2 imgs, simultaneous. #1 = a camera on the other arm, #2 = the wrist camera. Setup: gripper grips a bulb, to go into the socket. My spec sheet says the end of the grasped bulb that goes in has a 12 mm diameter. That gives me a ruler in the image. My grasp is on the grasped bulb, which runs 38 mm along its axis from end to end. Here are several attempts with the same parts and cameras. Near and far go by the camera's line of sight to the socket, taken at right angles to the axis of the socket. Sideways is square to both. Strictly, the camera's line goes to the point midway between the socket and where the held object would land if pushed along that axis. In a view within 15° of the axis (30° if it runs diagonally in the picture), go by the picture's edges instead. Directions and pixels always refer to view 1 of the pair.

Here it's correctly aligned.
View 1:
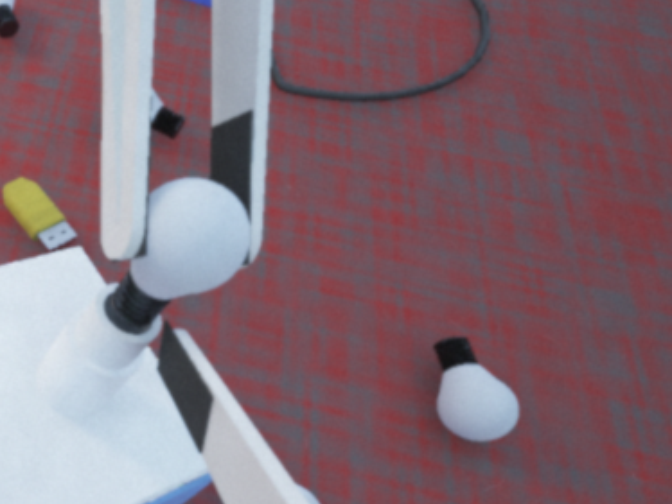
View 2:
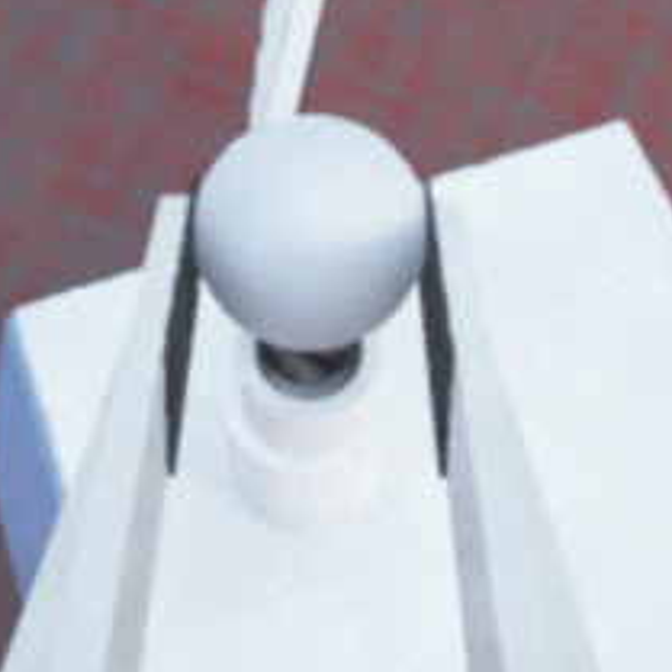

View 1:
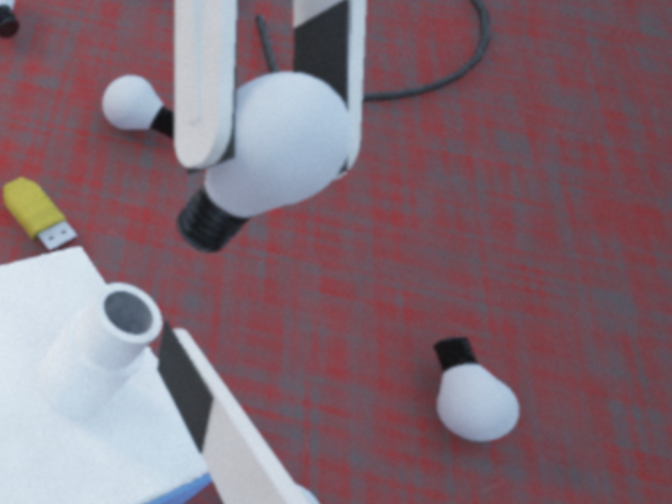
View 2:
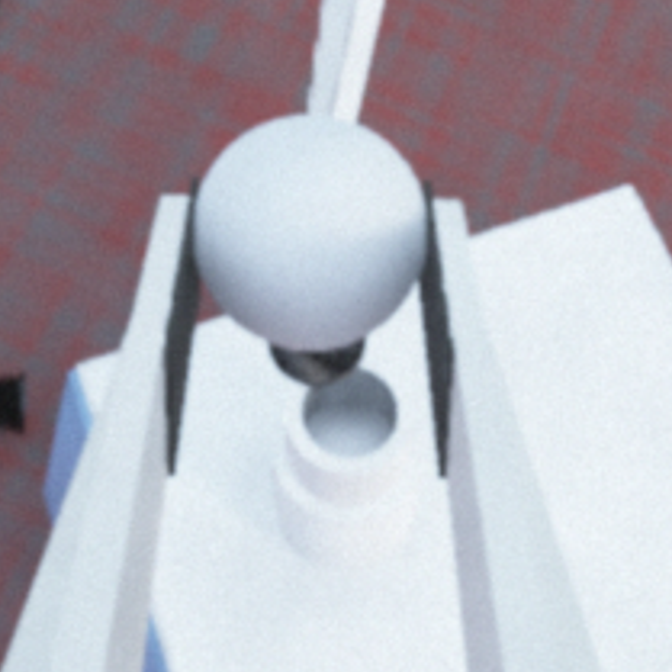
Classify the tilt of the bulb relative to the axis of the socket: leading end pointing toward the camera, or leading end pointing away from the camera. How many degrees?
Toward, 1°
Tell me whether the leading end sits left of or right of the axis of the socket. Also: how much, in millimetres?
Right, 1.3 mm

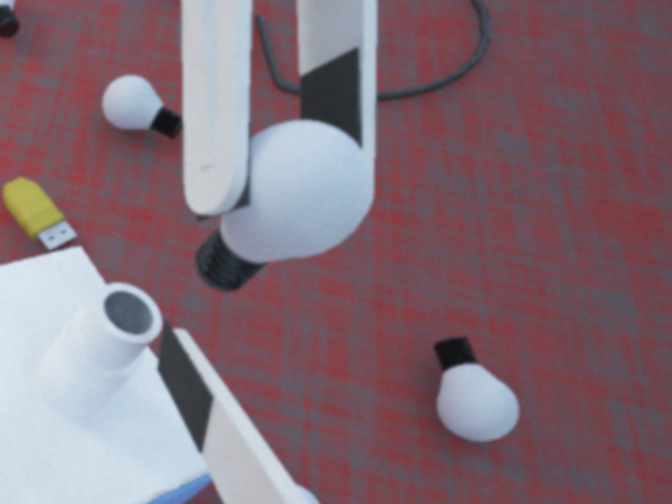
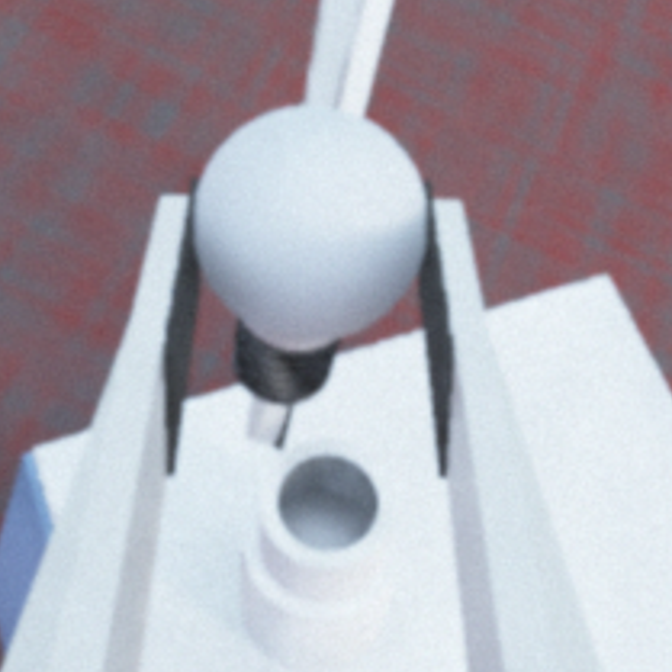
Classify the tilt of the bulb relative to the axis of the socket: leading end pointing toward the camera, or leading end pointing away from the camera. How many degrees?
Away, 7°
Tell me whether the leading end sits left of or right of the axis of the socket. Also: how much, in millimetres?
Right, 9.0 mm
